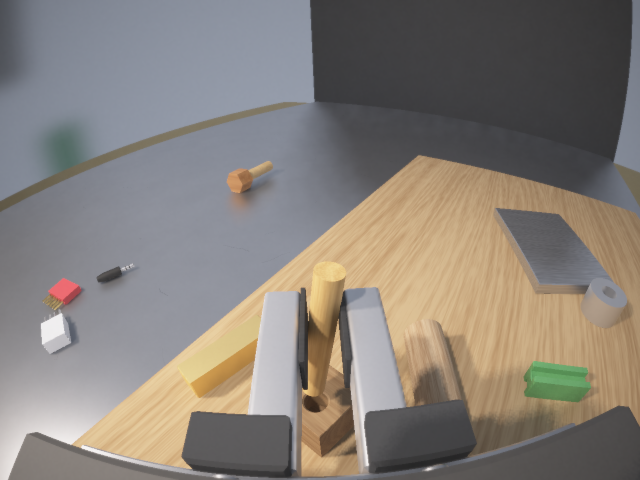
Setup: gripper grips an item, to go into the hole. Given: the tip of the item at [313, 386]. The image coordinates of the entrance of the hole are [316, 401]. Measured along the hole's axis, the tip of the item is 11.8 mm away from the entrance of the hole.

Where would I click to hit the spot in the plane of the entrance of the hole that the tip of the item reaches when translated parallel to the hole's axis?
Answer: [314, 400]
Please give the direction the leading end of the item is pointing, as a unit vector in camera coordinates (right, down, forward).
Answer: [-0.09, 0.85, 0.52]
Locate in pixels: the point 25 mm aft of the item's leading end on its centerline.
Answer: [318, 349]
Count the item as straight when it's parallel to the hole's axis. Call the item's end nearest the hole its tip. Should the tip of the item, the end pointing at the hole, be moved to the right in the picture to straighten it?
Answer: Yes
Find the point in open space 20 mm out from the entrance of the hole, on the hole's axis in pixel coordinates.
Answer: [313, 376]
